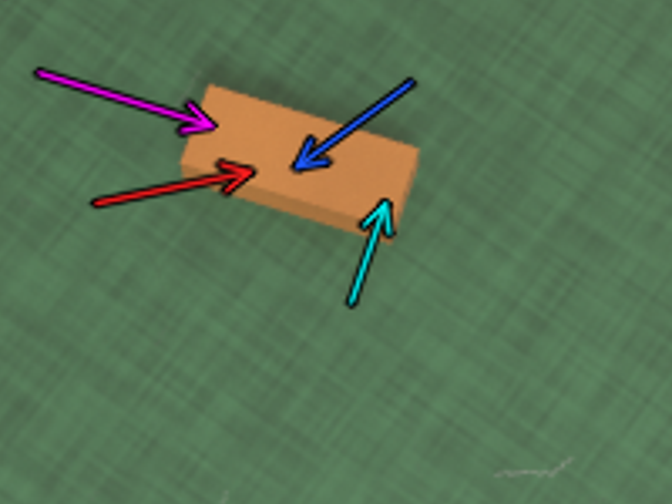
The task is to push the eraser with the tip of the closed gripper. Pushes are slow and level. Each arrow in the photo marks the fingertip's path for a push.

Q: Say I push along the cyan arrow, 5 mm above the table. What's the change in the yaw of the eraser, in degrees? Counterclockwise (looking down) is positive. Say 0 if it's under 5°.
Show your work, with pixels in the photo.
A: The push goes from (351, 303) to (385, 204).
In the photo, it goes mostly up.
The center of mass is at (300, 164).
The push's line passes right of the center of mass.
Pushing up, right of the center of mass, turns it counterclockwise.
Answer: 30
